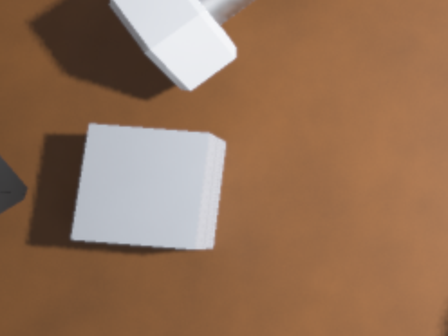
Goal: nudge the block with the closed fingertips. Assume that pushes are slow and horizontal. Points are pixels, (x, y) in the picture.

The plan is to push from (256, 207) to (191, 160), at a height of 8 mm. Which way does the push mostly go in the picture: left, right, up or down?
left

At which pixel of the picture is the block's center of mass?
(153, 188)

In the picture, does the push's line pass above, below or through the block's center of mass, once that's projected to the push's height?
Above it

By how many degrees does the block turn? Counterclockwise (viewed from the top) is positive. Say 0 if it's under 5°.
19
